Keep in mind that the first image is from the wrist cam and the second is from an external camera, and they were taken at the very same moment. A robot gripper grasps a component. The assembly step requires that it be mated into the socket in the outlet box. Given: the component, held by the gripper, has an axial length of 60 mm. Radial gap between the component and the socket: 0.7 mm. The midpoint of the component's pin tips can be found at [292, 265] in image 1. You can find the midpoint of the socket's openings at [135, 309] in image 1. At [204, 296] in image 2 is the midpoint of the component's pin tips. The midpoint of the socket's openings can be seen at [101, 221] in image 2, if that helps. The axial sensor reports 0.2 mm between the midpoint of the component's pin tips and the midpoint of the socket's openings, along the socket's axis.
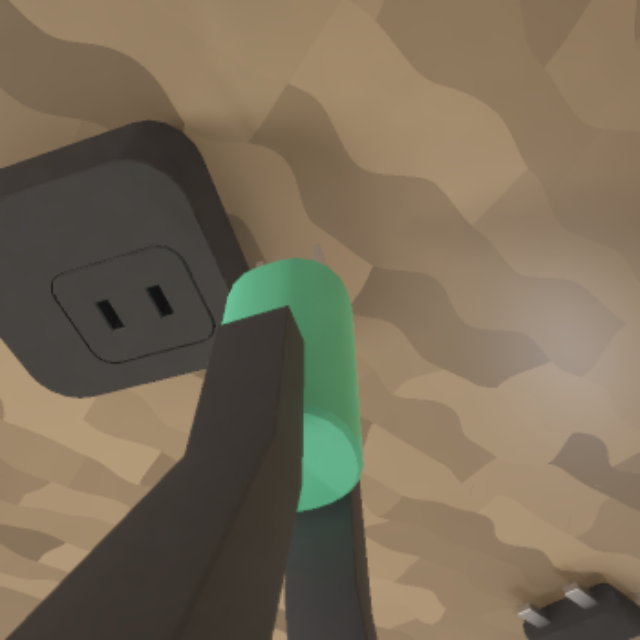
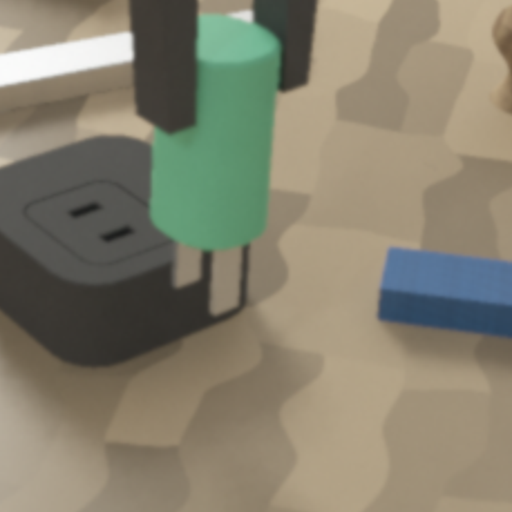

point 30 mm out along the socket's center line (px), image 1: [103, 396]
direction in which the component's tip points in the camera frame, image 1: [0.01, -0.69, 0.72]
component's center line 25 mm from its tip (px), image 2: [210, 193]
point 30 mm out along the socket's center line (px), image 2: [101, 102]
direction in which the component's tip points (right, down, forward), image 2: [-0.05, 0.88, 0.47]
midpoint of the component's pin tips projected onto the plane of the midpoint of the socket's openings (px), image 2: [204, 297]
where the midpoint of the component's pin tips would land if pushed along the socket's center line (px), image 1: [292, 264]
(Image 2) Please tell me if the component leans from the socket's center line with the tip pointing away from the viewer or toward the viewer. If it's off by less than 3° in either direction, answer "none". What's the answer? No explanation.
none
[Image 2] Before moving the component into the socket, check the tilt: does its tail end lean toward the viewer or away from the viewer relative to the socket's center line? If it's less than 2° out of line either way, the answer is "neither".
neither
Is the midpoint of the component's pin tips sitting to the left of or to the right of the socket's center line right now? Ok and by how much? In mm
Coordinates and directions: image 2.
right, 22.6 mm
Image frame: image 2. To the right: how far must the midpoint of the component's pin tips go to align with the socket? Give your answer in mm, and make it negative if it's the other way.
-22.6
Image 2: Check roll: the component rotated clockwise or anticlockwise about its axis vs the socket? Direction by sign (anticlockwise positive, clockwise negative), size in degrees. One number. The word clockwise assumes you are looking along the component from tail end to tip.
+2
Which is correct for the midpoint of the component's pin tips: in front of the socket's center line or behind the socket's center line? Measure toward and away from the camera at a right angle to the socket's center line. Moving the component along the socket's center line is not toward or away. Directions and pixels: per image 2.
in front
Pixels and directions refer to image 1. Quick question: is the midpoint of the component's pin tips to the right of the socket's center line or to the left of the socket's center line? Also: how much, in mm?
right, 31.2 mm
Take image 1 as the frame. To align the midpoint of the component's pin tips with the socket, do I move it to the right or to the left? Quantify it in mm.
left, 31.2 mm
